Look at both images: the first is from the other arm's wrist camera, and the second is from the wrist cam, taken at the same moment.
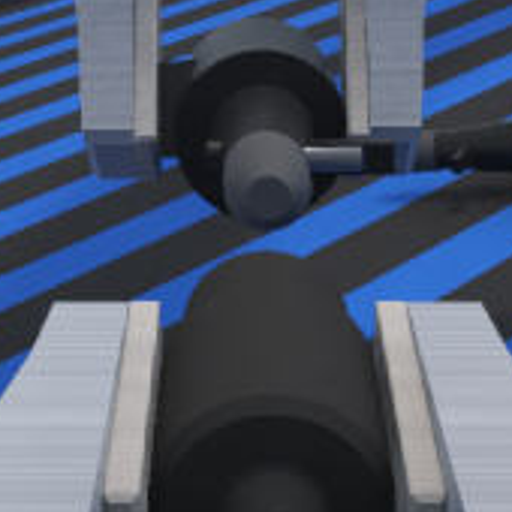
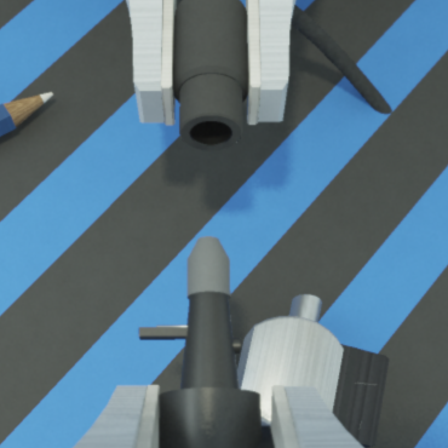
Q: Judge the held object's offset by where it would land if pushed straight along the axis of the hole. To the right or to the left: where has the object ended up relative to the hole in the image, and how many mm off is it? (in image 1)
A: To the right, 1 mm

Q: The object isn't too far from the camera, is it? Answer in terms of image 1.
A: No, it isn't.

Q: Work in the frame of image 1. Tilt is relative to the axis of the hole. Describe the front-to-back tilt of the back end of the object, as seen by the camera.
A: Leaning away from the camera
